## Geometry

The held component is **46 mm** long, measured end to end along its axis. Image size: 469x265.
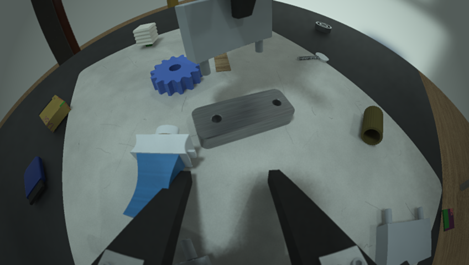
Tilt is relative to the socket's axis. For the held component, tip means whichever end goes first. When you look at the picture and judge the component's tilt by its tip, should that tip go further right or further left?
The tip should go further left.
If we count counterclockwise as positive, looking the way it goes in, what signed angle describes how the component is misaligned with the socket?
19°
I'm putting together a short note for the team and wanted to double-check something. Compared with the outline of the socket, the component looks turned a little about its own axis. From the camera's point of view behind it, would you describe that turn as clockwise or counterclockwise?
Counterclockwise
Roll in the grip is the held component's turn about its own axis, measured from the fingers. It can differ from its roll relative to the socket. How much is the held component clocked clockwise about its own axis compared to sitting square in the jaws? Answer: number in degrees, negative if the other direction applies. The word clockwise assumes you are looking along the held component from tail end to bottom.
0
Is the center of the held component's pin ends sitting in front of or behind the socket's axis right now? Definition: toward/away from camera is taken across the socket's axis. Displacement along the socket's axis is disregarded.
behind
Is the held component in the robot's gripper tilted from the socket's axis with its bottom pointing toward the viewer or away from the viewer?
toward
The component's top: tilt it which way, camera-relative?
Toward the camera.
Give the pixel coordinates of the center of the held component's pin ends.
(235, 61)
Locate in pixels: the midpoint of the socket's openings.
(248, 109)
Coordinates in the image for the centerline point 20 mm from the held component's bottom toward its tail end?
(232, 33)
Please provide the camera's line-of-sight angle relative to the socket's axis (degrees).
44
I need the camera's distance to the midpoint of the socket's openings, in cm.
12.4 cm
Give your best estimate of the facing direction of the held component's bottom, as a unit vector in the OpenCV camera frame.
[0.09, 0.66, 0.75]
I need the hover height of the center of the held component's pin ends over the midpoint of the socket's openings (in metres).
0.0273
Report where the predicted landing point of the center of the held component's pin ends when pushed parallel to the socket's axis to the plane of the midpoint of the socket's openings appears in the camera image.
(234, 90)
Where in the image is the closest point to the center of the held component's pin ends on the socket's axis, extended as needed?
(251, 78)
